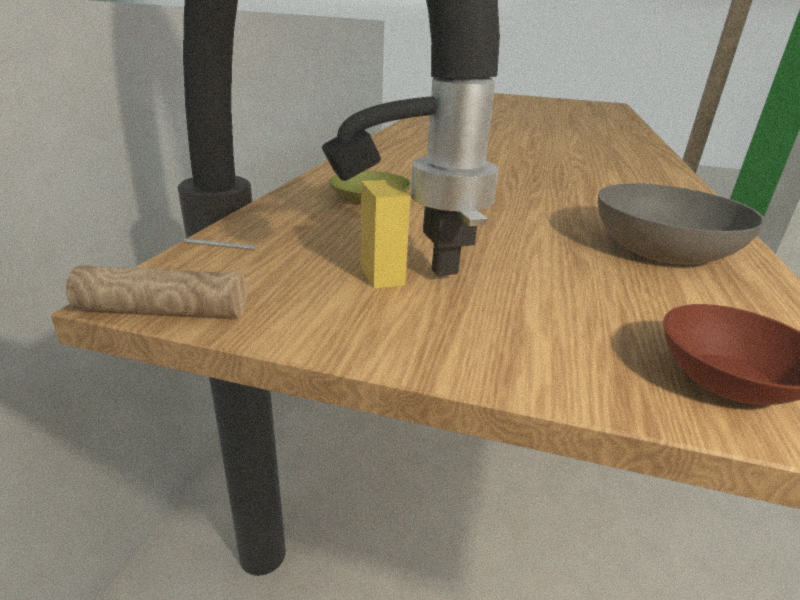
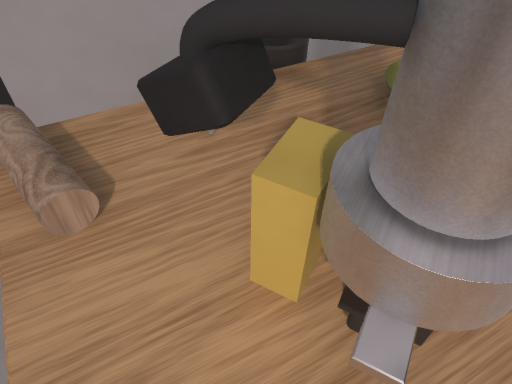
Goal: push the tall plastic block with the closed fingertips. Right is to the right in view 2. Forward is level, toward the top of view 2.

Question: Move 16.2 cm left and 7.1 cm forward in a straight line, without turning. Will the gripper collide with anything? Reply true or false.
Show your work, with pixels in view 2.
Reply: Path of the gripper's tip: (370, 324) to (97, 218)
Height above the table: 0.8 cm to 0.8 cm
After 0.4 cm, the body of the gripper hits the tall plastic block at (318, 194).
Answer: true
